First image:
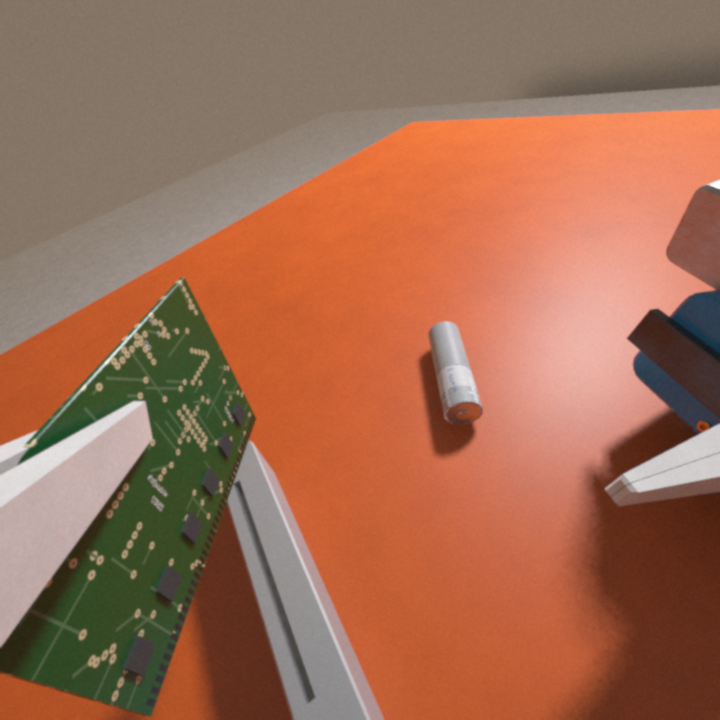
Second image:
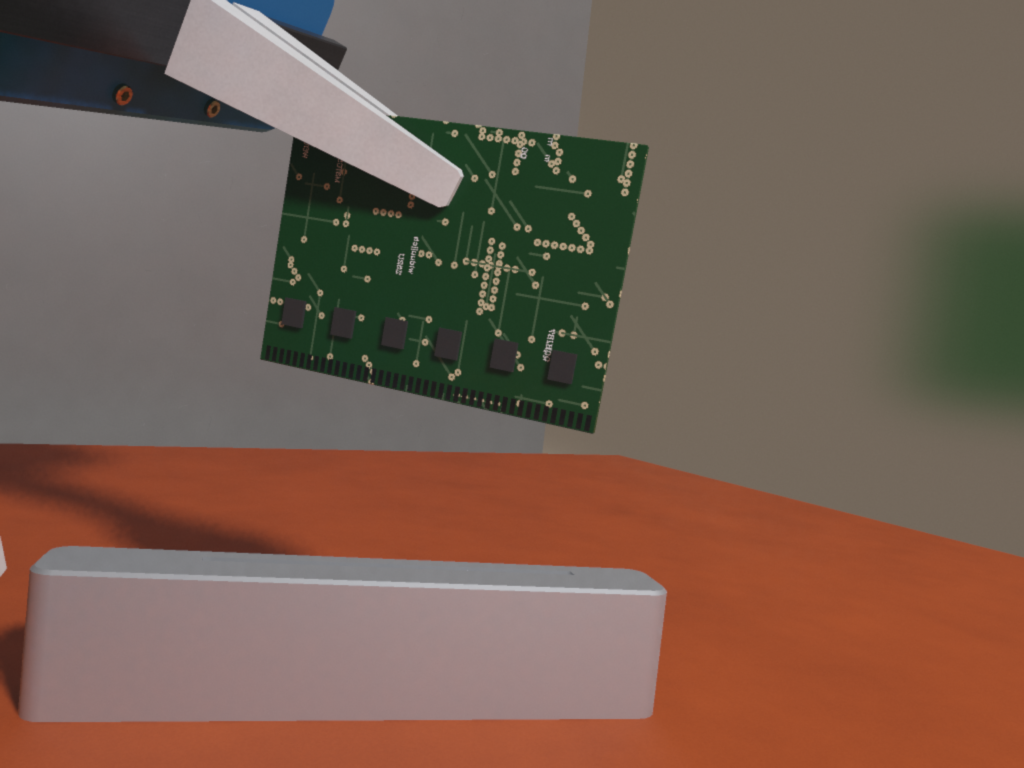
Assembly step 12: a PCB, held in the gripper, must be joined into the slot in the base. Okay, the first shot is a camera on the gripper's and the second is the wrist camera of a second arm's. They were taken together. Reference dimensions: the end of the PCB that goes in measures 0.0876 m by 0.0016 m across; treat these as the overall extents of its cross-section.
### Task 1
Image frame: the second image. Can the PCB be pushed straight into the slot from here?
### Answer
Not yet. Swing the PCB's back end 4° to the left and 3° further from the camera, pivoting on its leading end. Twist it 32° anticlockwise, as seen from its back end. Then guide it straight in.
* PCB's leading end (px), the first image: (217, 523)
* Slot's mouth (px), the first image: (265, 567)
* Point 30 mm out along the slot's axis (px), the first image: (232, 539)
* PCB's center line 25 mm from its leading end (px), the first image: (180, 479)
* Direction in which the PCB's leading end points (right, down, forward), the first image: [0.16, 0.77, 0.62]
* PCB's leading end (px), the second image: (417, 394)
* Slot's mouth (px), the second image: (397, 566)
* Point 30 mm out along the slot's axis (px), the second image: (410, 443)
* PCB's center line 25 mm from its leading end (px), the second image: (434, 290)
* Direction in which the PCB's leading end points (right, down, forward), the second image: [-0.18, 0.98, 0.10]
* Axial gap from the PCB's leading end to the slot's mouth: 41.8 mm
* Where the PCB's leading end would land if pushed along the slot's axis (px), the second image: (399, 566)
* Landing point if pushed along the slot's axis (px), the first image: (266, 566)
